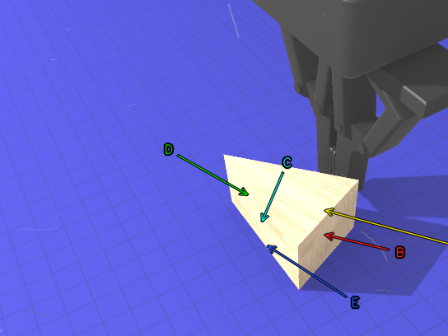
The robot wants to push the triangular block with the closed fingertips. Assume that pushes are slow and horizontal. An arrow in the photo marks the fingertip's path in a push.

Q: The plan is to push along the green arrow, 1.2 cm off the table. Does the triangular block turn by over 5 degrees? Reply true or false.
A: false

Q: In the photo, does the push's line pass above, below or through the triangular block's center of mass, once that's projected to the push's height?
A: Through it
